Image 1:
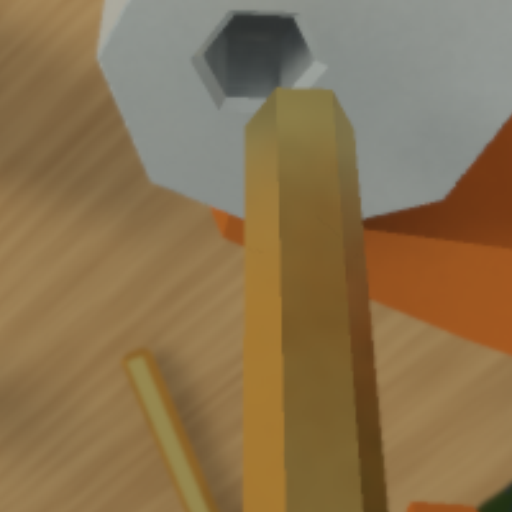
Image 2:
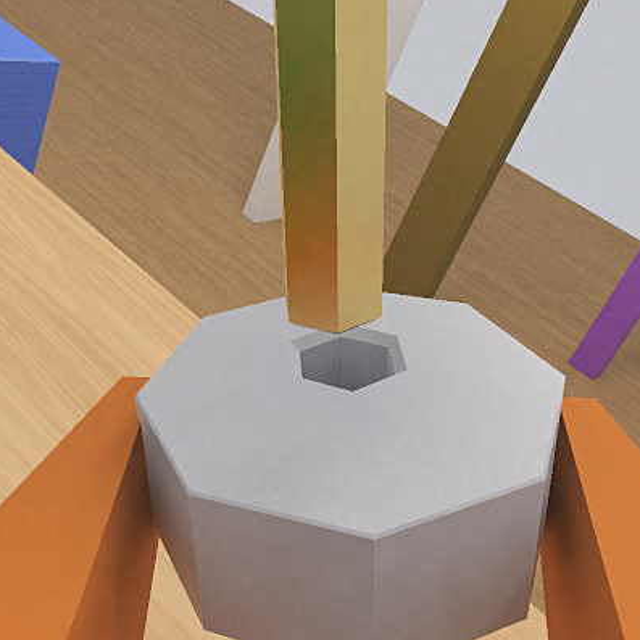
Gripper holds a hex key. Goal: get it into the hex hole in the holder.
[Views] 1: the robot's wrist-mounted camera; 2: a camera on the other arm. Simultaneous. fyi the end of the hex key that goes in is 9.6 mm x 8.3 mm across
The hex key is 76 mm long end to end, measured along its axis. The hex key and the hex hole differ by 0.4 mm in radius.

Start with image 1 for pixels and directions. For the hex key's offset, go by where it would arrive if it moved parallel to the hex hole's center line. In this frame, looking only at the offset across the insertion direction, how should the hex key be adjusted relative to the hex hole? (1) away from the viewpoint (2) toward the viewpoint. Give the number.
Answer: 2

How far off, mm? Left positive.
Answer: -3 mm

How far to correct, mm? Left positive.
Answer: 3 mm
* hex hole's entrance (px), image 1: [258, 63]
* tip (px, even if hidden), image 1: [299, 123]
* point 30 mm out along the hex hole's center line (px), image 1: [259, 270]
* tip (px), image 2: [332, 311]
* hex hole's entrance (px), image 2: [346, 355]
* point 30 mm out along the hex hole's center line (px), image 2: [344, 49]
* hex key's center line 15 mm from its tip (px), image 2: [330, 155]
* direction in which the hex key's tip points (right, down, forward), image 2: [0.07, 0.87, 0.49]
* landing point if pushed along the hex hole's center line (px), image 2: [333, 376]
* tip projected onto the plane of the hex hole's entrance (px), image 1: [297, 80]
